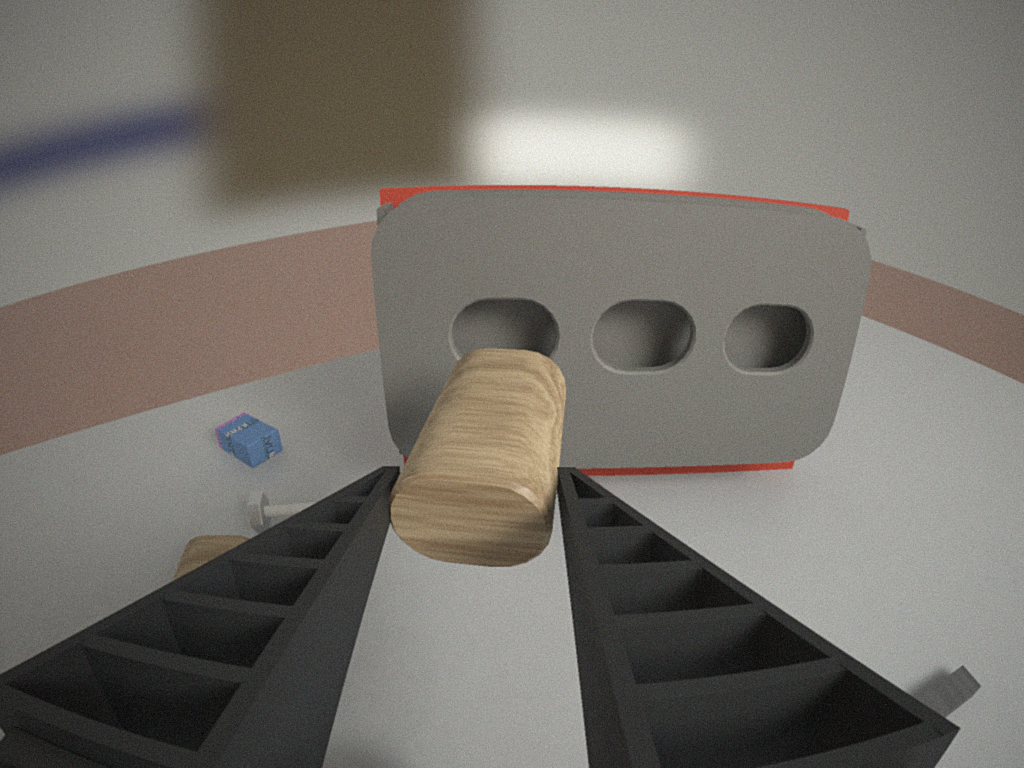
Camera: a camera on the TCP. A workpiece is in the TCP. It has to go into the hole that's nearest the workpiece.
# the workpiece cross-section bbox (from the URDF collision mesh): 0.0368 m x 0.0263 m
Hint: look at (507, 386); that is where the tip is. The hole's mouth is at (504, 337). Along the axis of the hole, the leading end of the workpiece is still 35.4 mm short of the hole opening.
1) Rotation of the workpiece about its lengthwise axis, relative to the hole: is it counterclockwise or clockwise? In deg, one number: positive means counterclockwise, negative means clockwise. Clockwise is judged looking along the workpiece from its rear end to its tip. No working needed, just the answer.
0
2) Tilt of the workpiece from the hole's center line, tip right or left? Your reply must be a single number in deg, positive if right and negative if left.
7
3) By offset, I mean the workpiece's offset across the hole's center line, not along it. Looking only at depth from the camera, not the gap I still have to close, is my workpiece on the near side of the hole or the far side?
It's on the far side.
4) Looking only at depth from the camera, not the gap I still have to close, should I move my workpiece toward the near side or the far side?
Toward the near side.
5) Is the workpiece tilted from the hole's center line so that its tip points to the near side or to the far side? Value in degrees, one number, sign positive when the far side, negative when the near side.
0
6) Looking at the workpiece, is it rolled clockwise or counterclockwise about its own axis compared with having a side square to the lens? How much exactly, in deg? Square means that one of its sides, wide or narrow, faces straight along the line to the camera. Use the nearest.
15 degrees counterclockwise
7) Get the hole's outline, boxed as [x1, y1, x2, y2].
[451, 300, 556, 372]
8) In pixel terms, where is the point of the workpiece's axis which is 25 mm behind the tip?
(495, 427)
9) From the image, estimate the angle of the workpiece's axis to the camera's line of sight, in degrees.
28
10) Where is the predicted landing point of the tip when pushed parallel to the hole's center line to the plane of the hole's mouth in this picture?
(508, 342)
